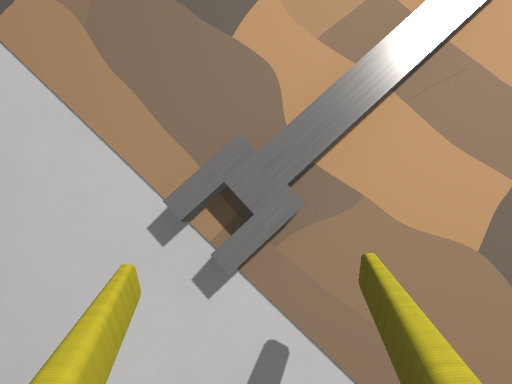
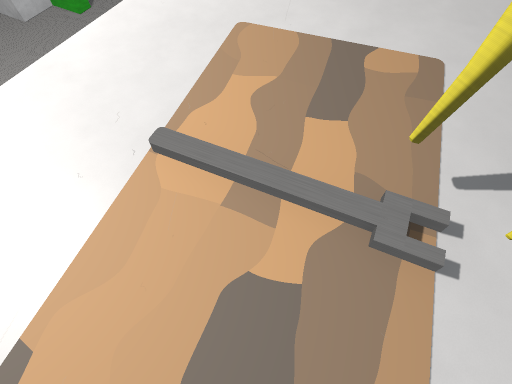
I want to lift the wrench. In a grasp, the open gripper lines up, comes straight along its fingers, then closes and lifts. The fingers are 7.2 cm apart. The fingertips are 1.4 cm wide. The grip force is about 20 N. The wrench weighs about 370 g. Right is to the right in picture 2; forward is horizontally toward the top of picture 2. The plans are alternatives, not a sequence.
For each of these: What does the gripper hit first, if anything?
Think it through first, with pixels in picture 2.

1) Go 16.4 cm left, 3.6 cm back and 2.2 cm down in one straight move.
Path of the gripper's tip: (456, 184) to (184, 255)
Height above the table: 3.3 cm to 1.0 cm
Nothing is in the way.
Answer: Nothing

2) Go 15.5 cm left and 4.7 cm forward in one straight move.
Path of the gripper's tip: (456, 184) to (205, 127)
Height above the table: 3.3 cm to 3.3 cm
Nothing is in the way.
Answer: Nothing
